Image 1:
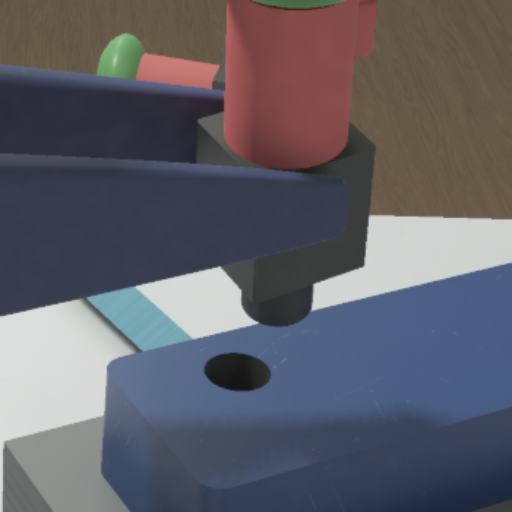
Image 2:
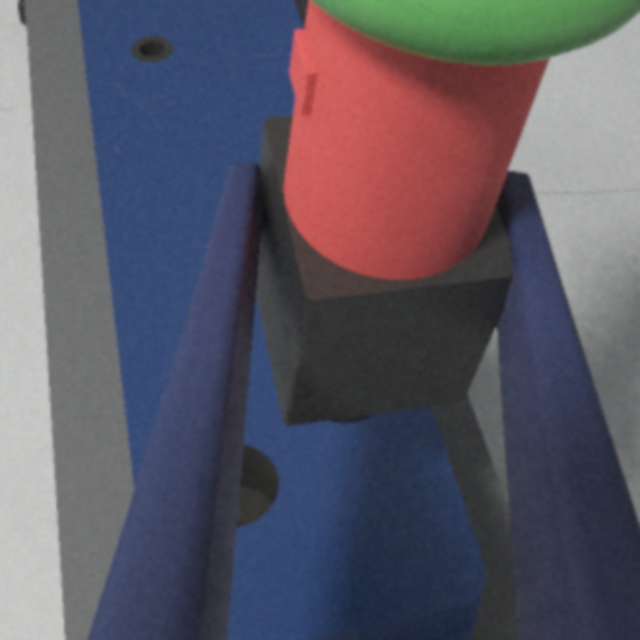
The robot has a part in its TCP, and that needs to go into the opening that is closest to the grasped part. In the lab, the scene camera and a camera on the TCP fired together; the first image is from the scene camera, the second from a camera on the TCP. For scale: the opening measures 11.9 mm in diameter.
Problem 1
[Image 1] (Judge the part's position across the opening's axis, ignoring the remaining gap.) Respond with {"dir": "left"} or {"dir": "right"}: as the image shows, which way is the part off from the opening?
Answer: {"dir": "right"}

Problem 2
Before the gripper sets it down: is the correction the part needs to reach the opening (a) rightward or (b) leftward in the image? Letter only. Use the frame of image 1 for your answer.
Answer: b

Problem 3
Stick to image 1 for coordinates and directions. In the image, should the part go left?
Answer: Yes

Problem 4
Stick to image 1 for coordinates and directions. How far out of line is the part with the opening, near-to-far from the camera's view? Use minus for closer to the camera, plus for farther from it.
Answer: -12.2 mm

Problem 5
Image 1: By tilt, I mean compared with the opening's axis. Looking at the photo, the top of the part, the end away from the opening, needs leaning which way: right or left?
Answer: right

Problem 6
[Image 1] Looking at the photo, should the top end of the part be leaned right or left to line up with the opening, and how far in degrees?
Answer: Right, 3°

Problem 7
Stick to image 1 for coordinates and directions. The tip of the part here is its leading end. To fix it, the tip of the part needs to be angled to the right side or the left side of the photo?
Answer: It needs to be angled to the left side.

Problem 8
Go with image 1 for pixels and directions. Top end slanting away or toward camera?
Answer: toward

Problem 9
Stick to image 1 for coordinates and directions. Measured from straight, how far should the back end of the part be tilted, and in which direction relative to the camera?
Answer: 8°, away from the camera

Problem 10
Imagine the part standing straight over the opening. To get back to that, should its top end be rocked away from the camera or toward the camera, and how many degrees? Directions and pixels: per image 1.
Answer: Away from the camera, 8 degrees.
